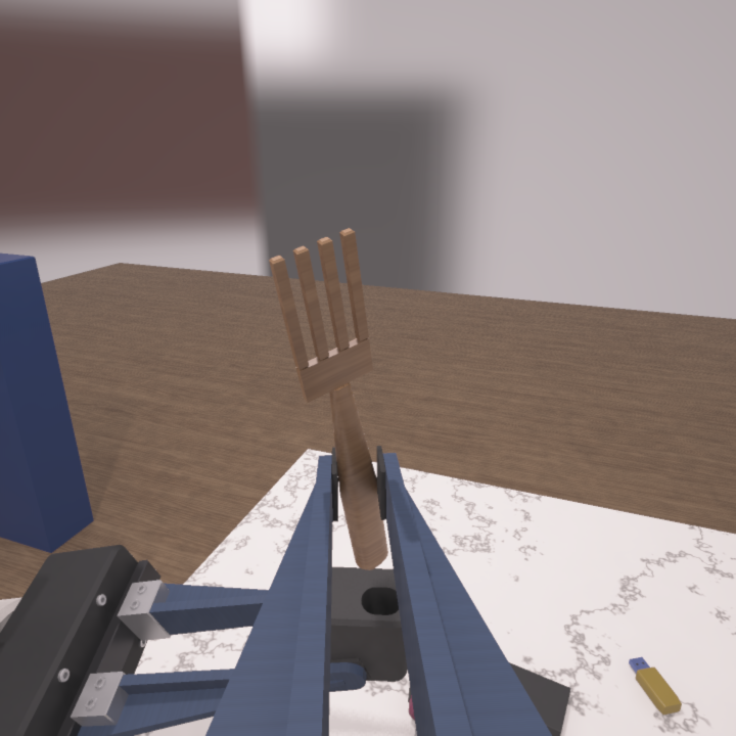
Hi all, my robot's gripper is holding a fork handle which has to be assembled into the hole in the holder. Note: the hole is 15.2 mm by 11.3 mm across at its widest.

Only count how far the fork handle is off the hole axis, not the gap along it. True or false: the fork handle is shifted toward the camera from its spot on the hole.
True
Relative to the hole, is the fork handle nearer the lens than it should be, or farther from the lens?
Nearer
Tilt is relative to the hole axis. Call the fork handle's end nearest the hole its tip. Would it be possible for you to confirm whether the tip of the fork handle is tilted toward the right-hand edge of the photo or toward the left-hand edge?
It is tilted toward the right-hand edge.
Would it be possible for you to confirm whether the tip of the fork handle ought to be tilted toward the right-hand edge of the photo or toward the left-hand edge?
It ought to be tilted toward the left-hand edge.
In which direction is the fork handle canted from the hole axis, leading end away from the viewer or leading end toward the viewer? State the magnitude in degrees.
away, 6 degrees
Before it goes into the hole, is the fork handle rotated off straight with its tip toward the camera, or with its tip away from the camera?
It's rotated with its tip away from the camera.
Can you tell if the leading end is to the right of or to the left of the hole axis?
left
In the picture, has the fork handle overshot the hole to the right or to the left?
It has overshot to the left.
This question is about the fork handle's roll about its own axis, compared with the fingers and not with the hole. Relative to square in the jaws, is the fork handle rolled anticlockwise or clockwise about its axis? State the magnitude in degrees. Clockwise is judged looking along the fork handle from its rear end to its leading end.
anticlockwise, 29 degrees
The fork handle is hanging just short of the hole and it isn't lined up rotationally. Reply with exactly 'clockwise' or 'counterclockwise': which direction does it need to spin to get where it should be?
clockwise
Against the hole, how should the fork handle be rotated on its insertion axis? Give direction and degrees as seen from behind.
Clockwise 34°
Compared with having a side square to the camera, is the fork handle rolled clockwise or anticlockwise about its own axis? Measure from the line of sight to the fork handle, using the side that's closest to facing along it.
anticlockwise
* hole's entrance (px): [381, 600]
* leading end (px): [372, 561]
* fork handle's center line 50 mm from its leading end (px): [355, 468]
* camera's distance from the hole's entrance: 22.7 cm
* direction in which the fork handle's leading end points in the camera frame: [0.11, 0.75, 0.65]
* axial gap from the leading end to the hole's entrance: 0.0291 m
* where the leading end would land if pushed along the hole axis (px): [371, 610]
